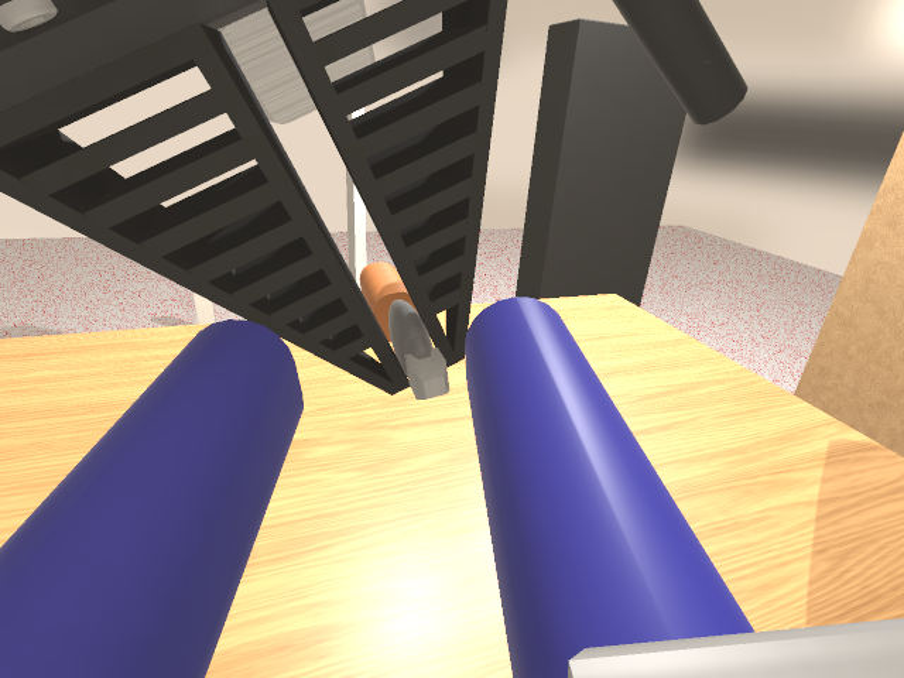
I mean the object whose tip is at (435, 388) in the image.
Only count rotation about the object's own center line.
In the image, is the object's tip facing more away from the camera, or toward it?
Toward
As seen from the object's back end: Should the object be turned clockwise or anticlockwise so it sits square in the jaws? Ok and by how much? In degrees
Clockwise, 16°
